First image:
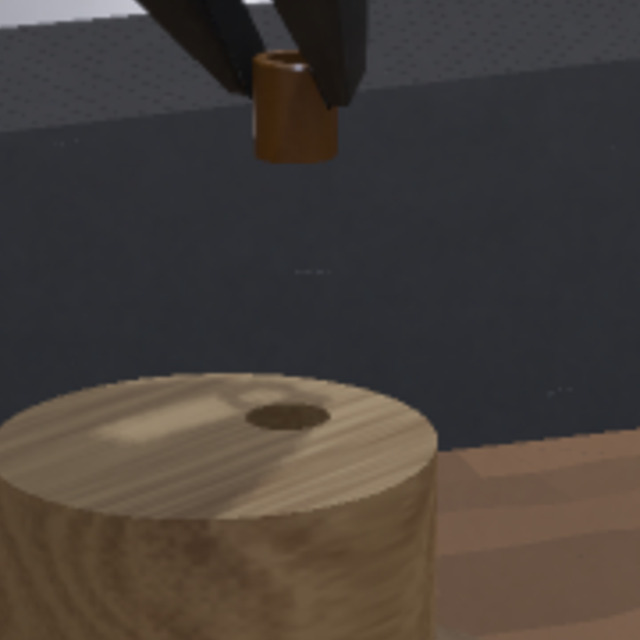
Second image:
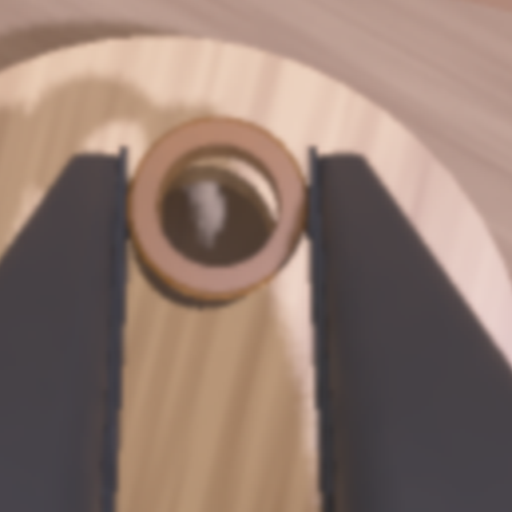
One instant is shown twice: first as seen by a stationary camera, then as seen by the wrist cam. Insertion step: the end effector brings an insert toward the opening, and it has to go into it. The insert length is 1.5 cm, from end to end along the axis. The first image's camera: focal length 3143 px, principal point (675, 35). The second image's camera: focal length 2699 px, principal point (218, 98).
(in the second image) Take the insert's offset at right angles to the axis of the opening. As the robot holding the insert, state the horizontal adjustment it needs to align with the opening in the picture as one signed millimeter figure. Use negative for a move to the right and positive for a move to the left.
+1.3 mm
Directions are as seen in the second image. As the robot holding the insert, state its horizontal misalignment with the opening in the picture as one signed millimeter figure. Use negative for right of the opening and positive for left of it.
-1.3 mm
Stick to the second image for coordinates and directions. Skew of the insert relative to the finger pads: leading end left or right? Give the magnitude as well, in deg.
0 deg
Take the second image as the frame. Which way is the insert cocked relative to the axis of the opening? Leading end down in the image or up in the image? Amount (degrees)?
0 deg
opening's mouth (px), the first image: (287, 416)
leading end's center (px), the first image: (295, 154)
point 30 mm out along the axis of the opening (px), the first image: (287, 231)
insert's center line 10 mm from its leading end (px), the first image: (295, 91)
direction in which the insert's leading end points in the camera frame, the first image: [-0.02, 0.98, 0.20]
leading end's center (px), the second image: (218, 215)
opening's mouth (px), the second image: (203, 237)
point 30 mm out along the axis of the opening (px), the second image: (201, 223)
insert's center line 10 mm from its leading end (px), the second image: (218, 209)
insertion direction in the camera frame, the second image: [0.00, 0.09, 1.00]
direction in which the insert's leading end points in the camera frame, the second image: [0.00, 0.09, 1.00]
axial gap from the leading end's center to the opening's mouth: 42.5 mm
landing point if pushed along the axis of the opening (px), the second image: (218, 236)
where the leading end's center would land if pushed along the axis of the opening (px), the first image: (295, 417)
